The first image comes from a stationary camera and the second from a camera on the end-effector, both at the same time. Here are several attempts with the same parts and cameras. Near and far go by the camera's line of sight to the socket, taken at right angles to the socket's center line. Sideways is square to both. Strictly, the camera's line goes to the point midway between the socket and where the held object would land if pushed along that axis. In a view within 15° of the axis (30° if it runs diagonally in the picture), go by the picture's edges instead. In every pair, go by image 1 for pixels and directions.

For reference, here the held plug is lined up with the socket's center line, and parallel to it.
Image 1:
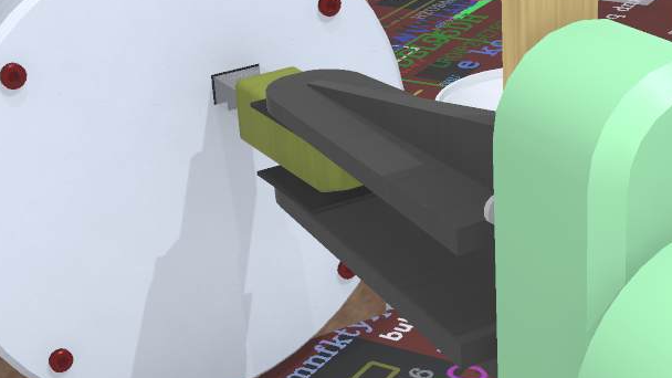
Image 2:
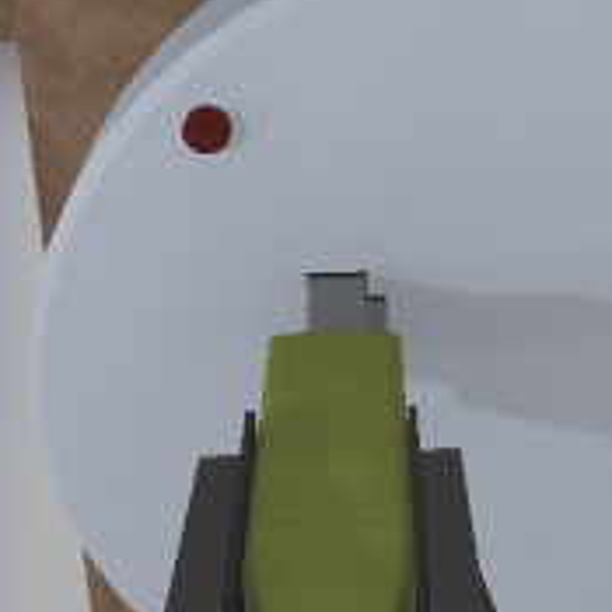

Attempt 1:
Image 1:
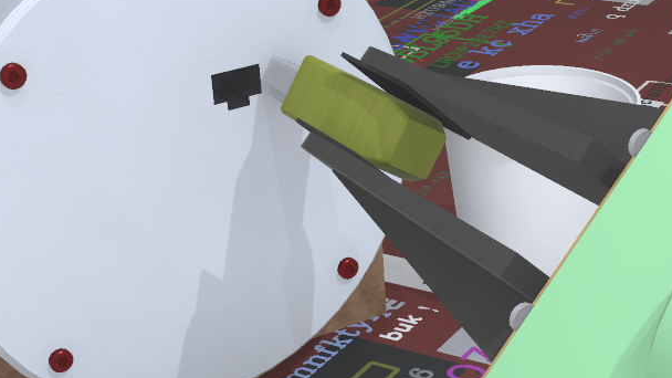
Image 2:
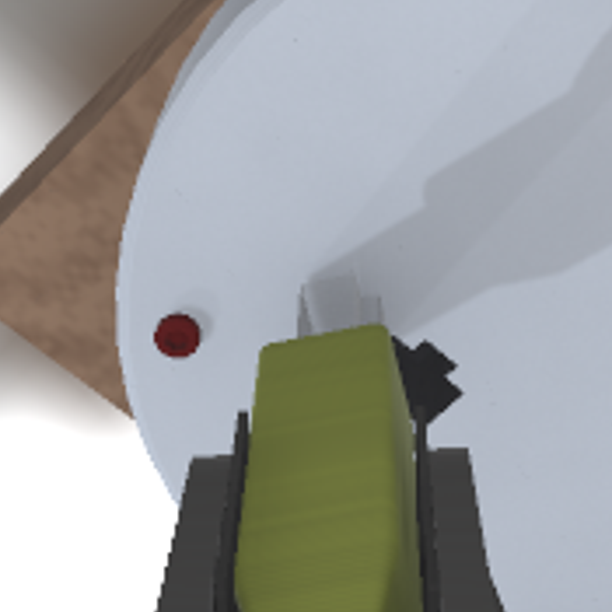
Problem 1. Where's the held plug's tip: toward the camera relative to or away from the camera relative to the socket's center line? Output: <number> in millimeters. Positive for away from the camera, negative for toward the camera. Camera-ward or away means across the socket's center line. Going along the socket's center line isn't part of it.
10.2
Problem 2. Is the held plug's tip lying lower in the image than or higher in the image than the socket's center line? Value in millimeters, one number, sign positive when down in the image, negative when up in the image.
-7.3
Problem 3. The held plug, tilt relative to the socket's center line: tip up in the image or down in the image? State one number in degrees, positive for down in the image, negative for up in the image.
0
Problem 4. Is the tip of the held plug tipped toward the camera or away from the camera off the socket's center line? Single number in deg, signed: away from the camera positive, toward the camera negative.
0
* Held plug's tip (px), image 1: [286, 76]
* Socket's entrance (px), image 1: [236, 84]
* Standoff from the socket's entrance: 0.5 mm

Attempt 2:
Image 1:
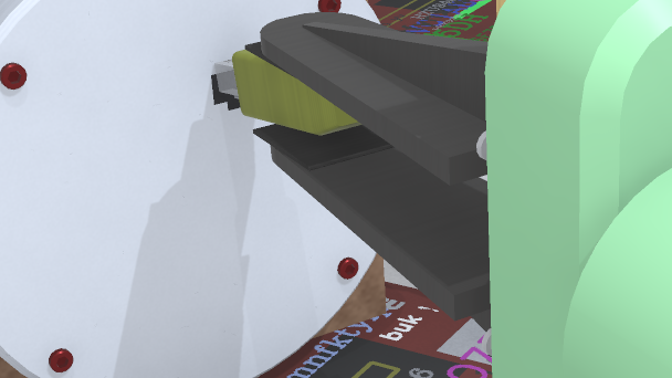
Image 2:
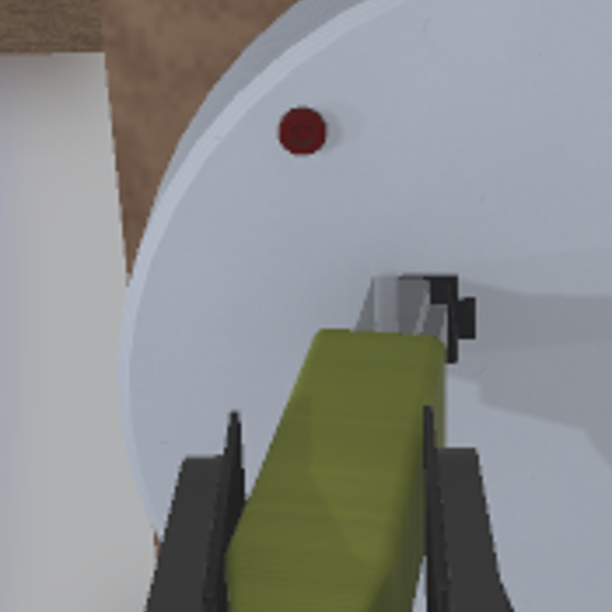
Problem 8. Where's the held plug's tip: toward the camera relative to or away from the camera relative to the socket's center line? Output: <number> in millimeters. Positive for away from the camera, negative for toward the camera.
-1.5
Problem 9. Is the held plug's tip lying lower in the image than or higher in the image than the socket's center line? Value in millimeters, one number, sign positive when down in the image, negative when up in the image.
-2.7
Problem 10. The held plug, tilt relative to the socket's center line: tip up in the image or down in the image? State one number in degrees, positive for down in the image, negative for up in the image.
8
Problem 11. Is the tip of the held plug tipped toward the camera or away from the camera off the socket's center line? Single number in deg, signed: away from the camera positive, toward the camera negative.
8
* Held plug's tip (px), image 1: [239, 71]
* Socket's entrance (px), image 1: [236, 84]
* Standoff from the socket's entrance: 0.8 mm

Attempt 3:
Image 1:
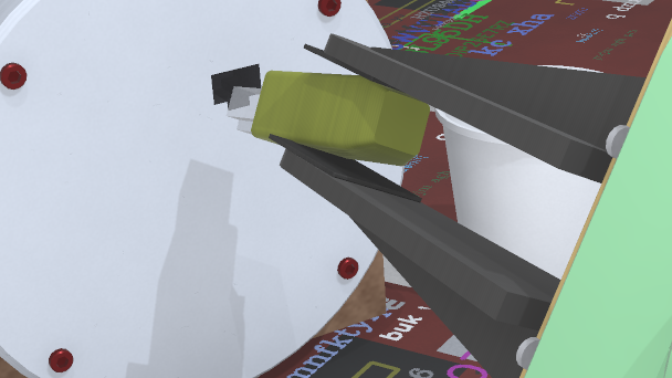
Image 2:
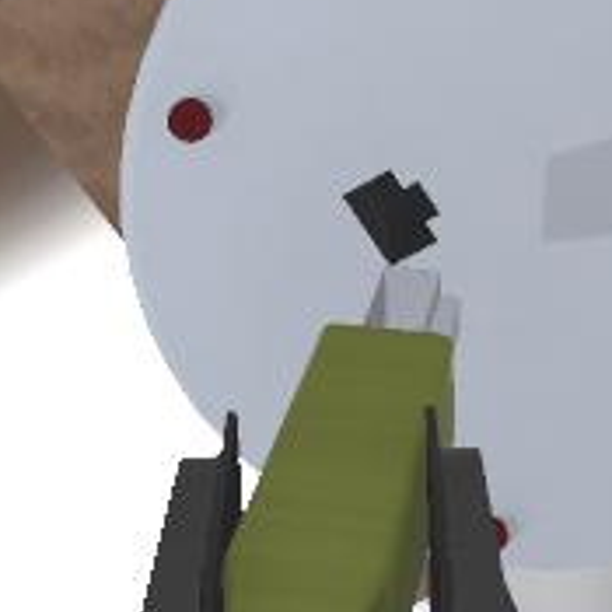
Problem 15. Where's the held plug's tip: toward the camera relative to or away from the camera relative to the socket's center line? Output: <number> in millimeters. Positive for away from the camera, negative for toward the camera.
-3.2
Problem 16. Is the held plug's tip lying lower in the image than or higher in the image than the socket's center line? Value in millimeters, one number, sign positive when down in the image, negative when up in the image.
2.8
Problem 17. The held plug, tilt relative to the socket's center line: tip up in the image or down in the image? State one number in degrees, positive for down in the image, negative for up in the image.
13
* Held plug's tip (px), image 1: [251, 108]
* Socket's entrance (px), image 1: [236, 84]
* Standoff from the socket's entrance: 16.2 mm

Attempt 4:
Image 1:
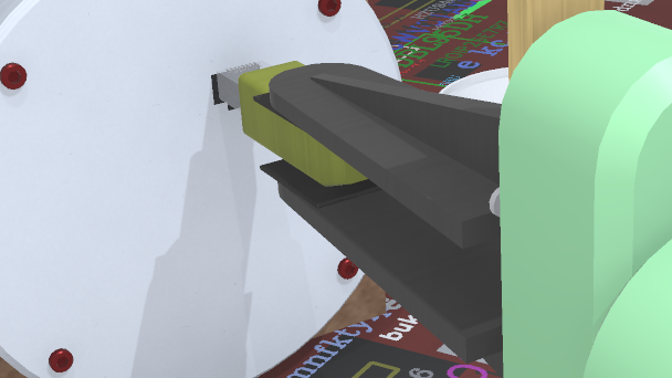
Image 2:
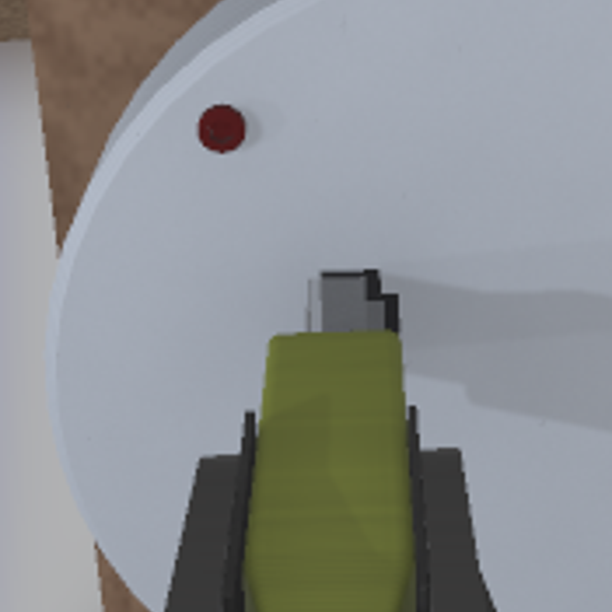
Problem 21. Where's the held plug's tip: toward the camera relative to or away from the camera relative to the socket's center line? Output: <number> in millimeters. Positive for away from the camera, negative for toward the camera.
-0.7
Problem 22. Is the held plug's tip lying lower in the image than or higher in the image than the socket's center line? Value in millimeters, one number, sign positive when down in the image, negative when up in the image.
-1.4
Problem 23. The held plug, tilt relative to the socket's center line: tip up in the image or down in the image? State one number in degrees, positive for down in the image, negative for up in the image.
0
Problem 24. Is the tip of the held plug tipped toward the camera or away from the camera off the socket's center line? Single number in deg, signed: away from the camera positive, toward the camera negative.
0
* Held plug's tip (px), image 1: [240, 79]
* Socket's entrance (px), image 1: [236, 84]
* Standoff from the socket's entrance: 1.5 mm

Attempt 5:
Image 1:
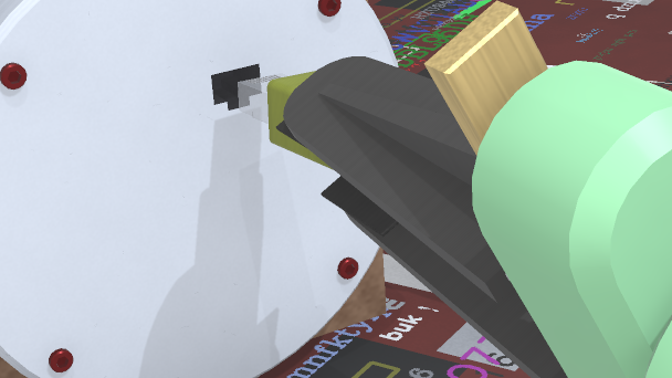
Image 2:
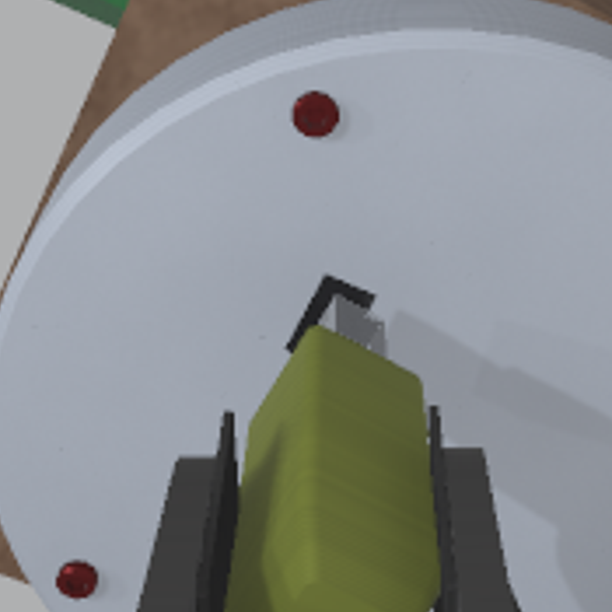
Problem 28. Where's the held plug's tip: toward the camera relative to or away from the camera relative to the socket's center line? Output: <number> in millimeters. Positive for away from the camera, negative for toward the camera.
1.5
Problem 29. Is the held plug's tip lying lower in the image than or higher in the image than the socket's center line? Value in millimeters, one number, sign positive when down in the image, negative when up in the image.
-1.3
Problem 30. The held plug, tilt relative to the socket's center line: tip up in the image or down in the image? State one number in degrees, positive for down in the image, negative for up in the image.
5
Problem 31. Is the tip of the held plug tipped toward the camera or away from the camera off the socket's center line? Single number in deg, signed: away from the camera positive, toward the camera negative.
-3
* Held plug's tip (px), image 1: [259, 91]
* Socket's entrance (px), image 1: [236, 84]
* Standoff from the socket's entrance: 7.8 mm
